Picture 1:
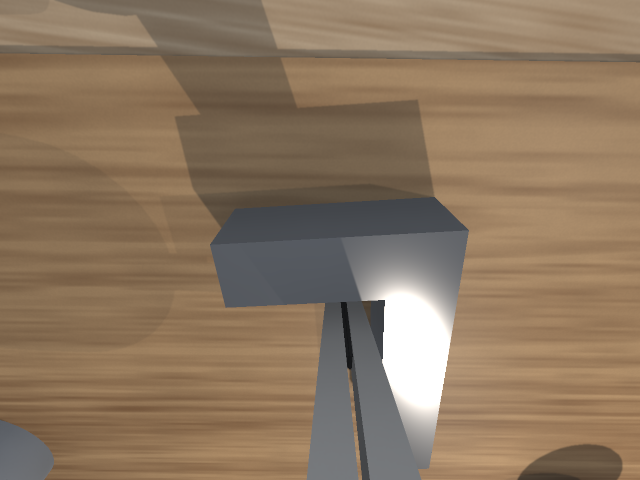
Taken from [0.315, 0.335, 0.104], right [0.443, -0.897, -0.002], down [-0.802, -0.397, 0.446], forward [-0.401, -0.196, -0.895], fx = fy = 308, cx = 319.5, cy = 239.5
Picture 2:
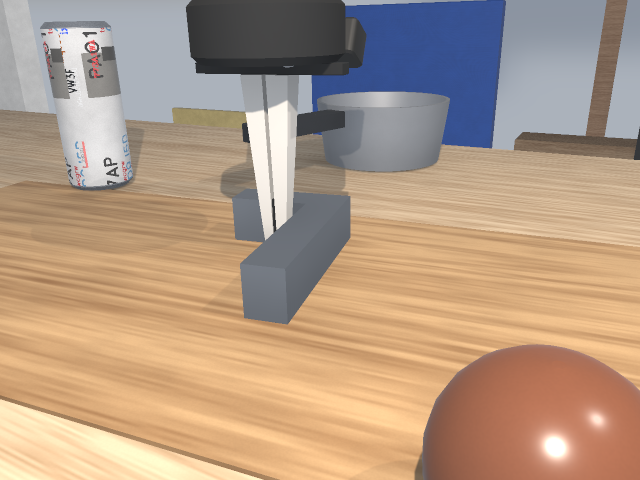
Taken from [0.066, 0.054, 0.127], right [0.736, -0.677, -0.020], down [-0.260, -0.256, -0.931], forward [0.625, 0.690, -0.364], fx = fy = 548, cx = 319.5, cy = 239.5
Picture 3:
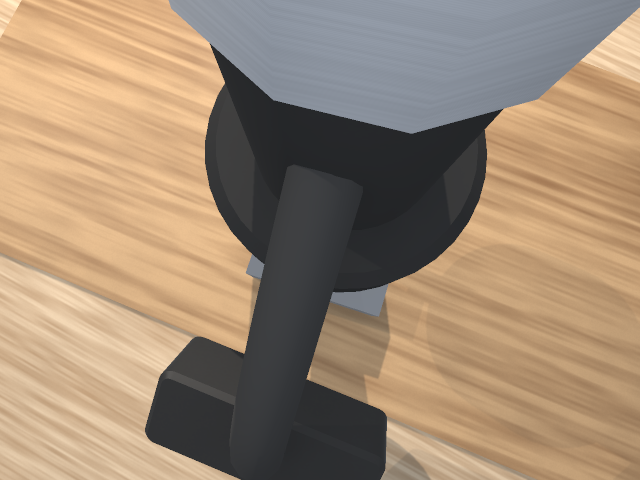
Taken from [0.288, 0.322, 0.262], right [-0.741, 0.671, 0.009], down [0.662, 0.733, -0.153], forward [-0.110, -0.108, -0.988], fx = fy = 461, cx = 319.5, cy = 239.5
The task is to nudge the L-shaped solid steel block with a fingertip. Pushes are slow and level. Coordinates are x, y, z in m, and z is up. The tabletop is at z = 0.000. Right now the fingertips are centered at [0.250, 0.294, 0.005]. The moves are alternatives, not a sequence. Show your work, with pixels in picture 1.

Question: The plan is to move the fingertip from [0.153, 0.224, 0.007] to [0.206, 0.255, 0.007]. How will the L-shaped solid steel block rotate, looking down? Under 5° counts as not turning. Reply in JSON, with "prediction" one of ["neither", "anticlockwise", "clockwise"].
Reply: Center of mass: [377, 322]
Path: [370, 473] to [371, 401]
The line of the push goes through the center of mass.
That leaves almost no lever to turn it.
Answer: {"prediction": "neither"}

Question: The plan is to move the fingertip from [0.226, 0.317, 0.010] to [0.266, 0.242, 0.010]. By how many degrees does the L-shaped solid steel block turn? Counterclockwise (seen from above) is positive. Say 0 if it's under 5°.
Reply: Center of mass: [377, 322]
Path: [264, 332] to [479, 326]
Looking along the push, its line passes 0.007 m right of the center of mass.
Pushing on the right turns it counterclockwise.
Answer: 18
